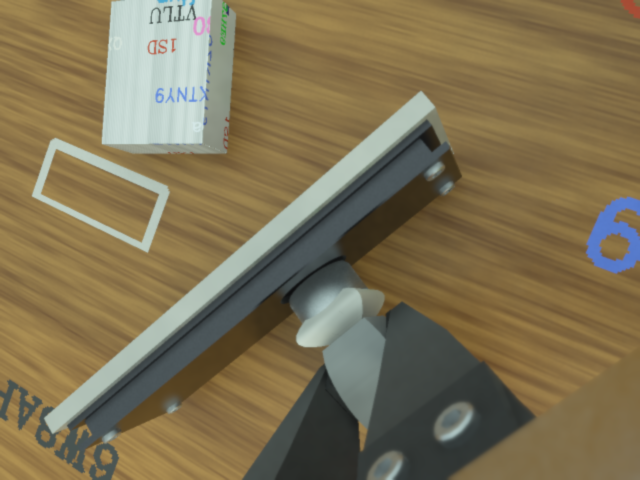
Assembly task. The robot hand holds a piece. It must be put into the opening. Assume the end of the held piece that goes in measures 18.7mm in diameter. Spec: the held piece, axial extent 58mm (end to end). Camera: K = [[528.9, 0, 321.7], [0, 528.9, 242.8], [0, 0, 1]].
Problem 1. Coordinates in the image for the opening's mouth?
[313, 279]
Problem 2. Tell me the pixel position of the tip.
[318, 282]
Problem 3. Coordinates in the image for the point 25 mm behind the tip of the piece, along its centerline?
[376, 362]
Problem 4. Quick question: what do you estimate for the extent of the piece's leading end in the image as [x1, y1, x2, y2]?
[289, 260, 345, 303]
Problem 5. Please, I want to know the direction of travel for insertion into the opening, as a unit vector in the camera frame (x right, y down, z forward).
[-0.58, -0.78, 0.22]
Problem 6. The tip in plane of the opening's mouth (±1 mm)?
yes
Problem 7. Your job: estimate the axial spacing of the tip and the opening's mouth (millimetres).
0.9 mm
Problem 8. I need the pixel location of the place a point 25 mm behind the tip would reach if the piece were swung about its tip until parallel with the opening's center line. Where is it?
[376, 362]
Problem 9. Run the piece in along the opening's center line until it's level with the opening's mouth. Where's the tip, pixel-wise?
[316, 279]
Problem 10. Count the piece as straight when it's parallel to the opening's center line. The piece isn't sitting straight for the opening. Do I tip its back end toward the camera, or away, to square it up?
Away
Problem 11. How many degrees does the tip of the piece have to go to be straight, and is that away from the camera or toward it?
5°, toward the camera
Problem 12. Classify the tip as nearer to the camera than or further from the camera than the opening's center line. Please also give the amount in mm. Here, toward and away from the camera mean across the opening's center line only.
further, 1.7 mm
